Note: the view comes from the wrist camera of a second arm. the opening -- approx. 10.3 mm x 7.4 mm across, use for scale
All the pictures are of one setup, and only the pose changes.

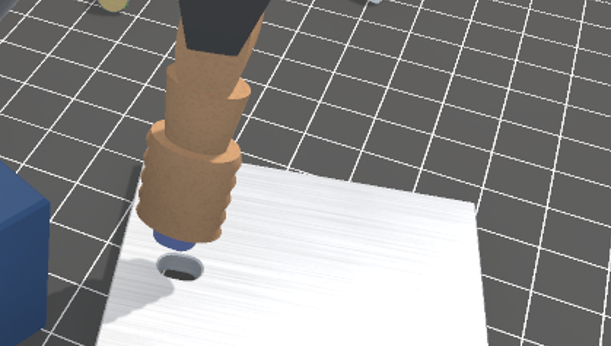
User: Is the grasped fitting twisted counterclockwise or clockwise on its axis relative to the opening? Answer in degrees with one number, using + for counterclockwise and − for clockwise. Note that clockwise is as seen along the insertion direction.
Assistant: -11
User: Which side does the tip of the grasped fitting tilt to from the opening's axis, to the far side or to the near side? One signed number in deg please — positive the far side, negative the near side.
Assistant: 8

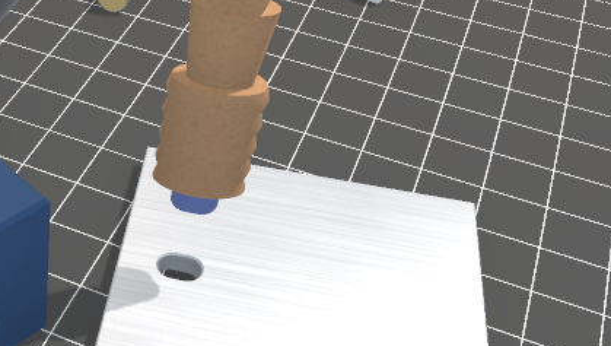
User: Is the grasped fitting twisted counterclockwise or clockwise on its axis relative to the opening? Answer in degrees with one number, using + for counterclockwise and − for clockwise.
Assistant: 0
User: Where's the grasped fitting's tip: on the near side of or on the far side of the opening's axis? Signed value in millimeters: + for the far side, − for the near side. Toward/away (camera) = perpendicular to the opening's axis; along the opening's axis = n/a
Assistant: 0
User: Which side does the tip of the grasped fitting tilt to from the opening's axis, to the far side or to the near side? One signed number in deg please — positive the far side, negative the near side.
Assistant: 0
